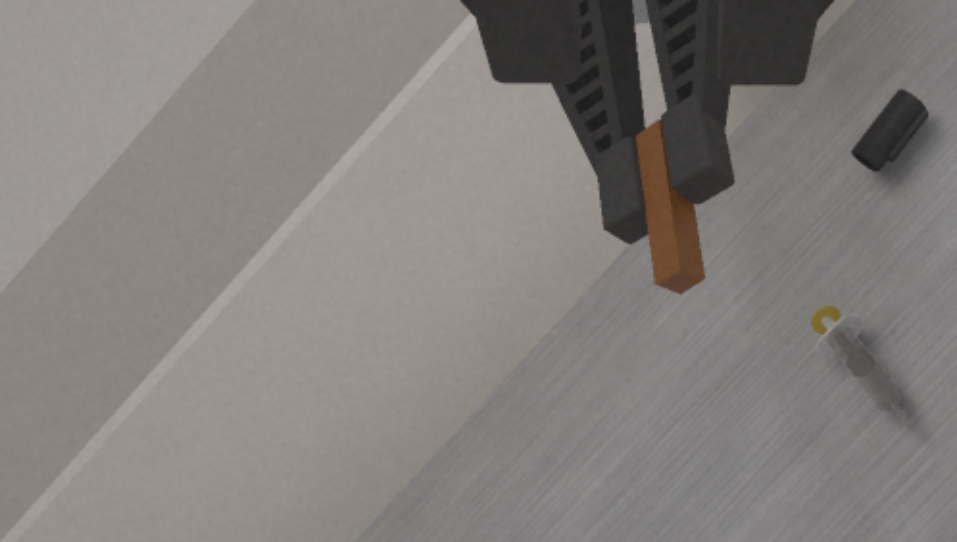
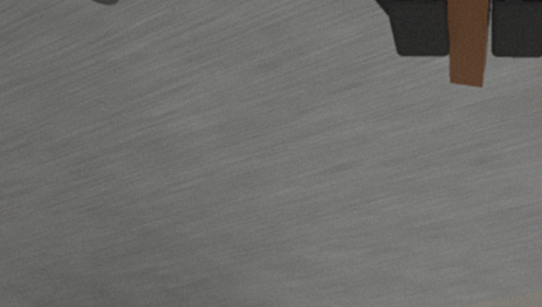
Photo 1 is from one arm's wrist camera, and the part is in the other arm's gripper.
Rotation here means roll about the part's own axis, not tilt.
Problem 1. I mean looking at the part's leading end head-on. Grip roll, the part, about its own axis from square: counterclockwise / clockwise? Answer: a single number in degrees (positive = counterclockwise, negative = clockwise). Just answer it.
8
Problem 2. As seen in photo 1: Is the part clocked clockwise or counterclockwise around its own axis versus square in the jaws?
Counterclockwise
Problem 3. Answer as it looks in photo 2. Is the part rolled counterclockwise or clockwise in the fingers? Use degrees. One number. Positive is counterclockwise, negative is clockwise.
-8
